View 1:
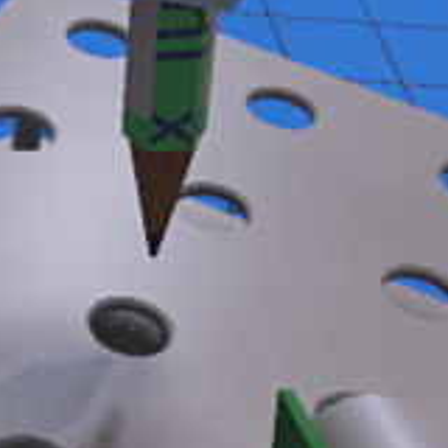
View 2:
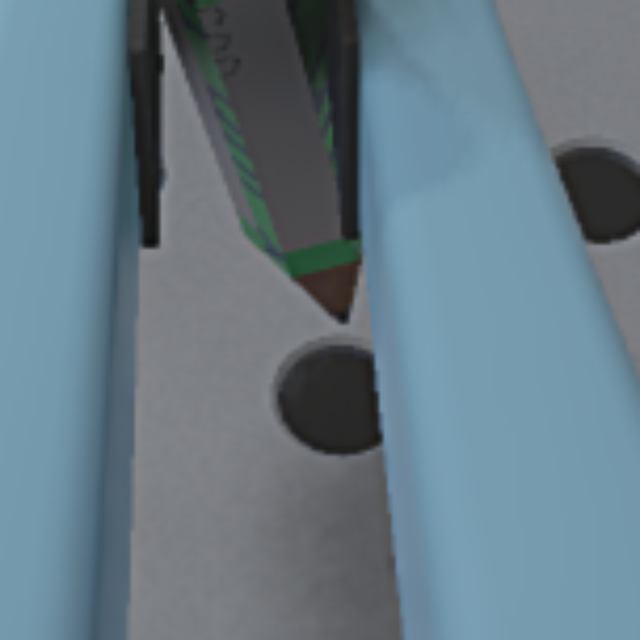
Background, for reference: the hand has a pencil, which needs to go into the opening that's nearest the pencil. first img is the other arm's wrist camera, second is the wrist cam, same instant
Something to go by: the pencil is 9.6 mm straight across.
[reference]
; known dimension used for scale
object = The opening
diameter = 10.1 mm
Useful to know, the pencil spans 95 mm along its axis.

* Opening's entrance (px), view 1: [130, 326]
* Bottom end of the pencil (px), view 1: [153, 255]
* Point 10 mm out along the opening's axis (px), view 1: [149, 264]
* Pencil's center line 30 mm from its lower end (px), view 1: [173, 19]
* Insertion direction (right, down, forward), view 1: [-0.11, 0.70, 0.71]
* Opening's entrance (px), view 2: [341, 395]
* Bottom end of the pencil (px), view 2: [343, 318]
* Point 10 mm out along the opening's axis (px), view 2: [343, 330]
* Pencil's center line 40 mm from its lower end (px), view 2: [254, 35]
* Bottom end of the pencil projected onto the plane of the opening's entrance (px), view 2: [341, 393]
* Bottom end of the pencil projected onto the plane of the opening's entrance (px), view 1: [132, 325]

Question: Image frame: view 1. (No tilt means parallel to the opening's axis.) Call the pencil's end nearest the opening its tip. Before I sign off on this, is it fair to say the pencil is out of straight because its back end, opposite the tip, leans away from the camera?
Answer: Yes

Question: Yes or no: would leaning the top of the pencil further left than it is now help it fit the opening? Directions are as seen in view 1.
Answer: no

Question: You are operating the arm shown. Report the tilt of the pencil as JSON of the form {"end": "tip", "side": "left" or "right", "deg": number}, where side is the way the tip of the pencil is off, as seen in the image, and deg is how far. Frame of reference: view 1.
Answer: {"end": "tip", "side": "right", "deg": 9.9}

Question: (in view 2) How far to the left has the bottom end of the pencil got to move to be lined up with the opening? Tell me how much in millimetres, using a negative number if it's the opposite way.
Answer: 0.0
